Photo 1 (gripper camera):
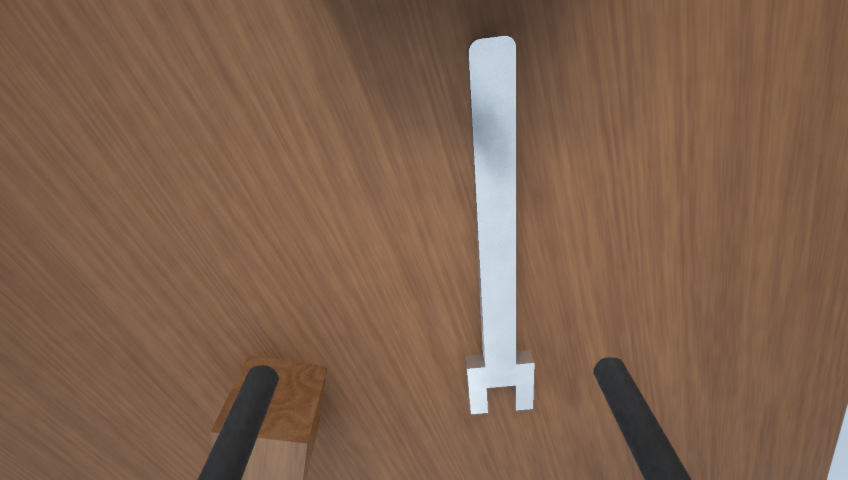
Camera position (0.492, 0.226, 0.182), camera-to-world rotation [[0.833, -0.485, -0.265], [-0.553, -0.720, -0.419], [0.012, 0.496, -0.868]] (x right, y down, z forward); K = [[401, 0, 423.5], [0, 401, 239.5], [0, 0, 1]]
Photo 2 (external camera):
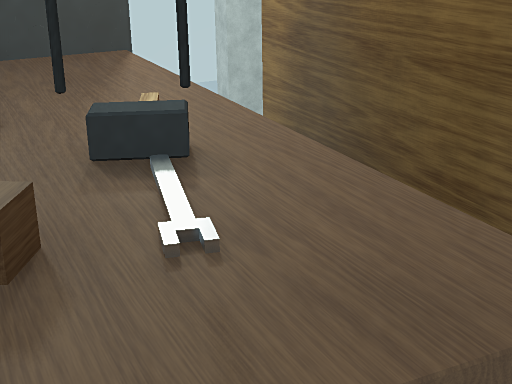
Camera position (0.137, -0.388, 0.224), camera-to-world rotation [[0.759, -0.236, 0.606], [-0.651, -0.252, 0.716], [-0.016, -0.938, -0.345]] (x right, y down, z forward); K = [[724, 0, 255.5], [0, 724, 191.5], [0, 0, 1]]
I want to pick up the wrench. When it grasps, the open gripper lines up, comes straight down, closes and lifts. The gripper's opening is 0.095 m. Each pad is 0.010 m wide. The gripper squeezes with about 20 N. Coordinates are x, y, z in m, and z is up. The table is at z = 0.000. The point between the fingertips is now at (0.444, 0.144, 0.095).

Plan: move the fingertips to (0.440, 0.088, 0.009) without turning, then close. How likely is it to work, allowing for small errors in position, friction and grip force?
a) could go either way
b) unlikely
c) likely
a
